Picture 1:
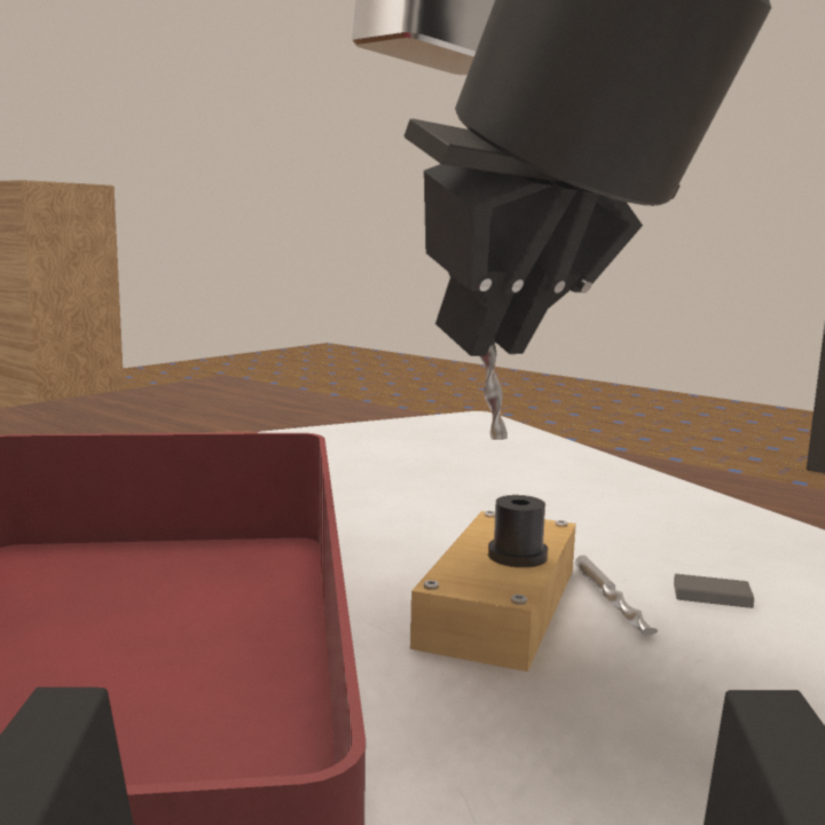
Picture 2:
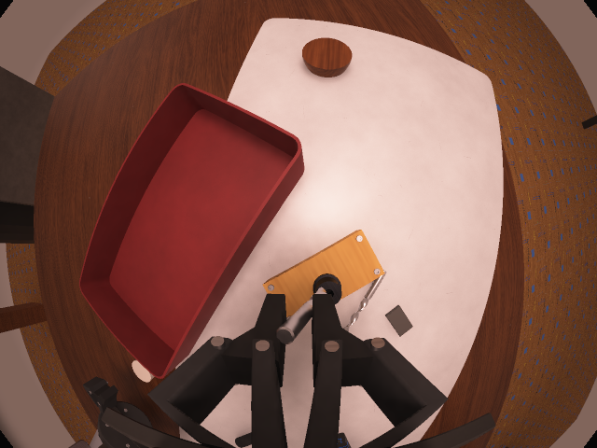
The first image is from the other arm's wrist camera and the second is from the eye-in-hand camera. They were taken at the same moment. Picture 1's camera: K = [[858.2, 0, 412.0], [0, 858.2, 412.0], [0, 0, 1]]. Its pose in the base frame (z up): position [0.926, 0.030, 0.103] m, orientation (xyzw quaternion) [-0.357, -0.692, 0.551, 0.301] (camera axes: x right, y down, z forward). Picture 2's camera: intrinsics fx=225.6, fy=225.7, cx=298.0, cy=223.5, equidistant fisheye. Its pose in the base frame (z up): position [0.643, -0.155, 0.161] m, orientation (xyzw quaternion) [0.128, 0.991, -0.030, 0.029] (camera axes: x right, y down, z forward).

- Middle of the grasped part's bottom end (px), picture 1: [499, 438]
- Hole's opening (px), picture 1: [520, 502]
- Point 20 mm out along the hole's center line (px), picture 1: [523, 451]
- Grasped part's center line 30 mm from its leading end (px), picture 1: [489, 363]
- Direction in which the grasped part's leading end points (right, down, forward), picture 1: [0.16, 0.92, 0.35]
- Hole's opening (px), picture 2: [328, 294]
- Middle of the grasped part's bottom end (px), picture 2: [323, 291]
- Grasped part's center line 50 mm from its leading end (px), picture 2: [299, 319]
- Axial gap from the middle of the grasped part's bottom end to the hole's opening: 2.42 cm
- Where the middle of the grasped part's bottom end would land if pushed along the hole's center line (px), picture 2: [321, 283]
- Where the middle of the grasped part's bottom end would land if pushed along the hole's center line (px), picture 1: [496, 499]

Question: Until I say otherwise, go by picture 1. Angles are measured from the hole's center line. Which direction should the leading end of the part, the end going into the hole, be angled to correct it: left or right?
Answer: left

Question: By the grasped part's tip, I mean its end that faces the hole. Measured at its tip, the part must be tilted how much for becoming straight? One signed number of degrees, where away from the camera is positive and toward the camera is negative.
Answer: -10°

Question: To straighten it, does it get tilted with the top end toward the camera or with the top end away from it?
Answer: Top away

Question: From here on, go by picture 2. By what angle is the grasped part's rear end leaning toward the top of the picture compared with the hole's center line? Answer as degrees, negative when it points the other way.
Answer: 1
